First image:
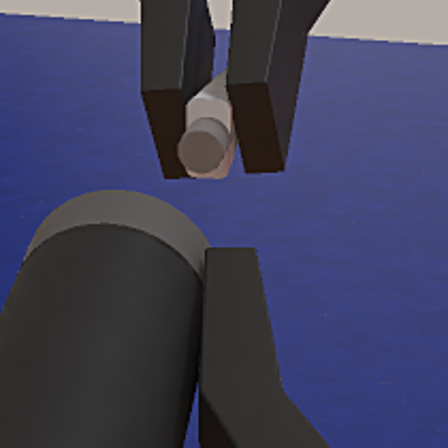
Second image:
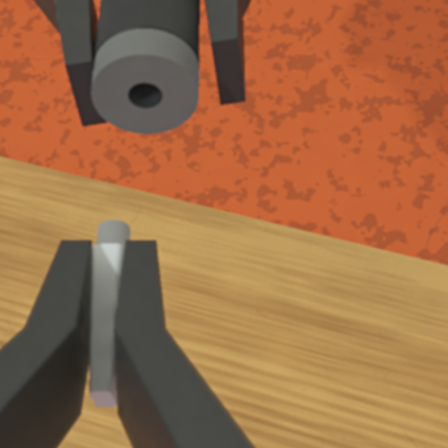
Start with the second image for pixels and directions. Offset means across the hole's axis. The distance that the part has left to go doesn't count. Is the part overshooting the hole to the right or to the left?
left
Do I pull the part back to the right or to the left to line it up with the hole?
right
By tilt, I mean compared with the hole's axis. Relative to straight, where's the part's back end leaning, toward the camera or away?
It's leaning away from the camera.
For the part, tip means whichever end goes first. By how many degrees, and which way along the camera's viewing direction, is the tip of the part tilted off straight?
10° toward the camera
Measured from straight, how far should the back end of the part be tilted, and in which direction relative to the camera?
10°, toward the camera
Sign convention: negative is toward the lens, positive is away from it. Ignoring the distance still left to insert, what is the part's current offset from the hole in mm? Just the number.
1
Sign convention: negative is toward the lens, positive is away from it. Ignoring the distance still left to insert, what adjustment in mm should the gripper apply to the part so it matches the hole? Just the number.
-1
